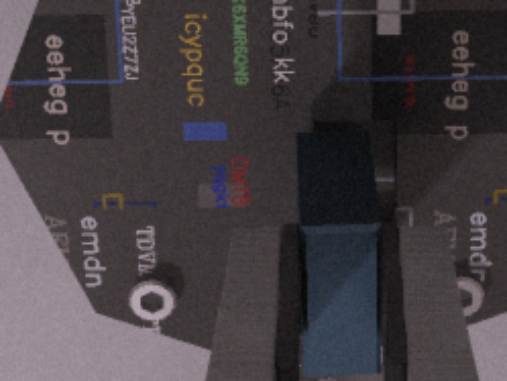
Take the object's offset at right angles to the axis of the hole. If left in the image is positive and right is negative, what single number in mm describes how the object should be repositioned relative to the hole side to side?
-3 mm
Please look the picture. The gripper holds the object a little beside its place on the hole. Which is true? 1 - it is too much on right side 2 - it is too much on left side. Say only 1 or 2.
2
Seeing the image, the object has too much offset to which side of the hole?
The left
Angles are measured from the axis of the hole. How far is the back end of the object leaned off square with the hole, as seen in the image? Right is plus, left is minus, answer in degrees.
3°
